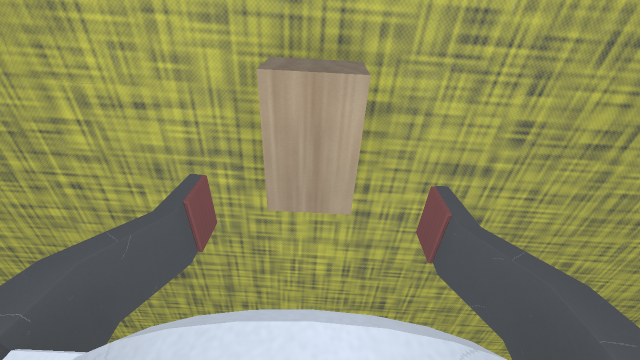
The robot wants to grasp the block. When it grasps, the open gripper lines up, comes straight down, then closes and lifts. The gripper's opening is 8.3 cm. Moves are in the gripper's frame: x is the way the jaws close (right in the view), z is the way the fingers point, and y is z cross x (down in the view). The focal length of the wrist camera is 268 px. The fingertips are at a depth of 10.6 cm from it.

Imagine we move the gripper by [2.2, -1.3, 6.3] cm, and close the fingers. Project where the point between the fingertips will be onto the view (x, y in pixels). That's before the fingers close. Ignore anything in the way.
[361, 119]

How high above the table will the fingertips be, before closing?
1.4 cm

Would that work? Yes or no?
No
